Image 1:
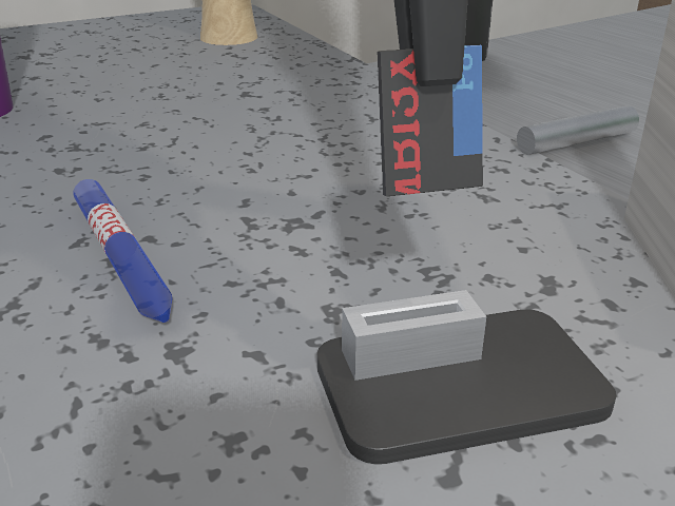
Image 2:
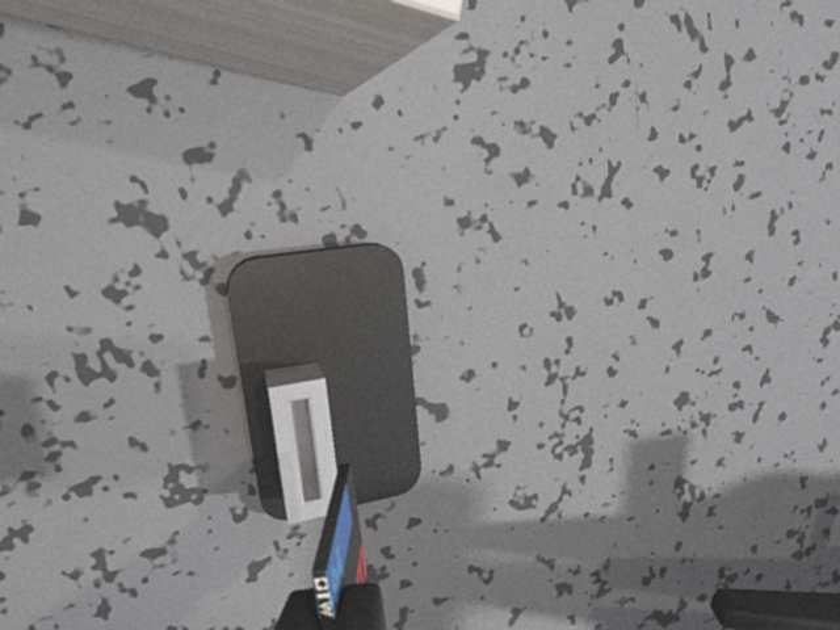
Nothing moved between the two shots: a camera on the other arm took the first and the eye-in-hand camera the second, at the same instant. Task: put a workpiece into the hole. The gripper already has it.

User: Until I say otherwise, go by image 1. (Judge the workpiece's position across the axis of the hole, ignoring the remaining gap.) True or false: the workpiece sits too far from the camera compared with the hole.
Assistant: False
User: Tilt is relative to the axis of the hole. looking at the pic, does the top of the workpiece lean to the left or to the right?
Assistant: left
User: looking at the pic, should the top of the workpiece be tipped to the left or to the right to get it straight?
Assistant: right
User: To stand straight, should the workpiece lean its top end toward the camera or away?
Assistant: toward
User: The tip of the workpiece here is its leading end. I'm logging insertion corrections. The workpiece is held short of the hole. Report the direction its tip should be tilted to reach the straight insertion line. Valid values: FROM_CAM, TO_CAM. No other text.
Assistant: FROM_CAM
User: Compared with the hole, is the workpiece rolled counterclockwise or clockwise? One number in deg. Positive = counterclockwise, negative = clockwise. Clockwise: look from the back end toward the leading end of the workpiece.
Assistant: 2
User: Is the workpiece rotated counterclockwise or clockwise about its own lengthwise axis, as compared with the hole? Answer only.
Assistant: Counterclockwise
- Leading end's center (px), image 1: (433, 191)
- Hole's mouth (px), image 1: (413, 312)
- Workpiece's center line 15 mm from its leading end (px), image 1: (431, 125)
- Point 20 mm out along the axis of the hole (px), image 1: (418, 245)
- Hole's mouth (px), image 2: (306, 452)
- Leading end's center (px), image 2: (354, 522)
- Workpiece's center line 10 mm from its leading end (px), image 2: (348, 554)
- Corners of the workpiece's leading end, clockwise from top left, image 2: (339, 463), (350, 462), (368, 578), (357, 579)
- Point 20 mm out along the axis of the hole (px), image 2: (318, 491)
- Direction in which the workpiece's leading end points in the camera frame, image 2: [-0.01, -0.22, 0.97]
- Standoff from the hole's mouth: 36.8 mm
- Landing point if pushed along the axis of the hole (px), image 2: (324, 444)
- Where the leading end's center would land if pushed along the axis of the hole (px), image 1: (423, 321)
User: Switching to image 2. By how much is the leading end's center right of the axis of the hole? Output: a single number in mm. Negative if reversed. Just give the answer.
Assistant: 4.5
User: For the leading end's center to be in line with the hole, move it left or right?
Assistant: Left
